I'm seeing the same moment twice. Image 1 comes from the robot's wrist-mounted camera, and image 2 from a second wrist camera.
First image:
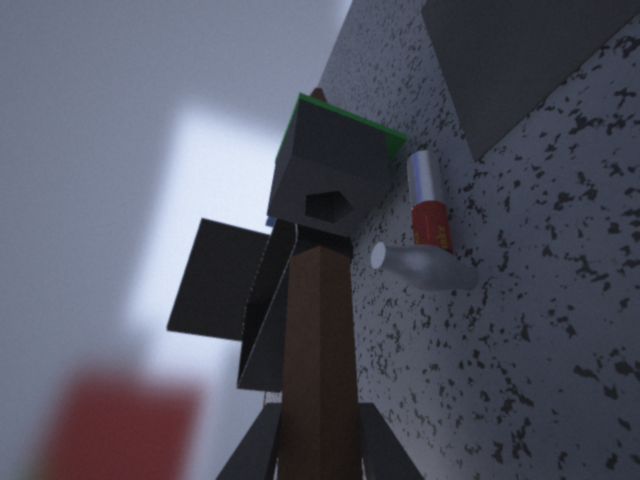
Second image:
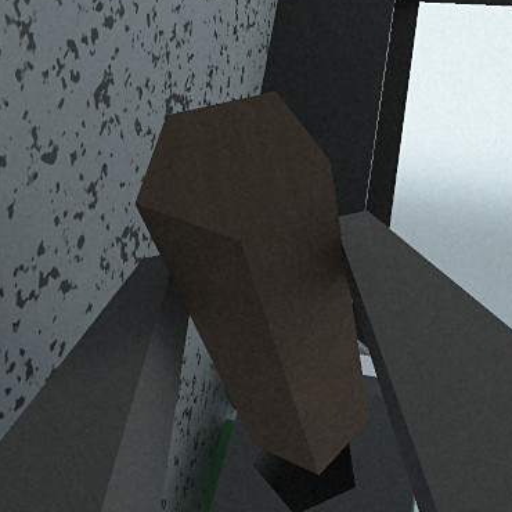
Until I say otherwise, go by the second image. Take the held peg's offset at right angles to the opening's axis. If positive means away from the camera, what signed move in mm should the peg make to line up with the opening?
+3.2 mm
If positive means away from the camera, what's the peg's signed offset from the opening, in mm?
-3.2 mm
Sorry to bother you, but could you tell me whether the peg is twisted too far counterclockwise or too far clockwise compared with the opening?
Counterclockwise
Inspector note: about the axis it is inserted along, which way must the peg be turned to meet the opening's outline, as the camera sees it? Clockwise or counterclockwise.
clockwise
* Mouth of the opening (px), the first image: (327, 207)
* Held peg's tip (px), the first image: (319, 261)
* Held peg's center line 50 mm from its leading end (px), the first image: (319, 345)
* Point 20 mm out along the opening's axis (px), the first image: (326, 230)
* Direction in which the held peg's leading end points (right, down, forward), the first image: [0.00, -0.84, 0.55]
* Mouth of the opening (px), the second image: (306, 458)
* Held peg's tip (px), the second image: (307, 413)
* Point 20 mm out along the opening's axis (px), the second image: (302, 437)
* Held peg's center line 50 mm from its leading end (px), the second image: (283, 334)
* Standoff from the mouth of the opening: 45.5 mm
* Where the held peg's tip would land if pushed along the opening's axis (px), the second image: (317, 465)
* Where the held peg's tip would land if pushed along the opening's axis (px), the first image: (322, 204)
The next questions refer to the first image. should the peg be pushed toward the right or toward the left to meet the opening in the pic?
toward the right
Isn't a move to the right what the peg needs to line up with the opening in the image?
Yes
